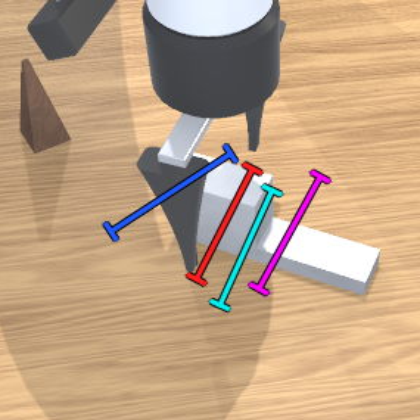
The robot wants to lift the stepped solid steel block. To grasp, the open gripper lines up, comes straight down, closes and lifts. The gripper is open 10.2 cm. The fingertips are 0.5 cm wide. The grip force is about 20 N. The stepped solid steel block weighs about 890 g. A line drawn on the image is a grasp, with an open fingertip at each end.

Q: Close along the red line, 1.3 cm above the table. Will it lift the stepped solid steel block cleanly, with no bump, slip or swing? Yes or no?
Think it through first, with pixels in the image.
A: Open fingertips: (196, 279) and (252, 168)
Way in: clear.
The fingers overlap it by 3.8 cm from their tips.
Width at the pads: 2.8 cm
Once gripped, the pads press on it head-on.
Weight: about 890 g
Center of mass: (245, 218), 1.4 cm horizontally from the middle of where it's gripped
The pads can hold that.
Answer: Yes
